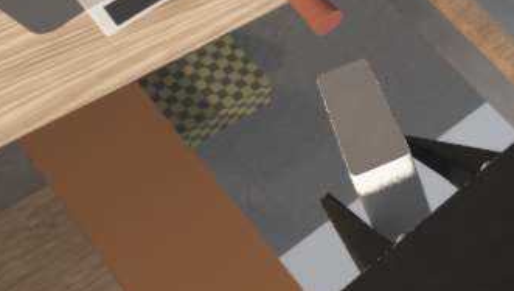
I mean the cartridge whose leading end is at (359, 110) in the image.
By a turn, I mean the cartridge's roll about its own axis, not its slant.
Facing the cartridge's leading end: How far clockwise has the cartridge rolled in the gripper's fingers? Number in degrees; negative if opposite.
23
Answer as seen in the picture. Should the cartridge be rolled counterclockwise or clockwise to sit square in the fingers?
Counterclockwise
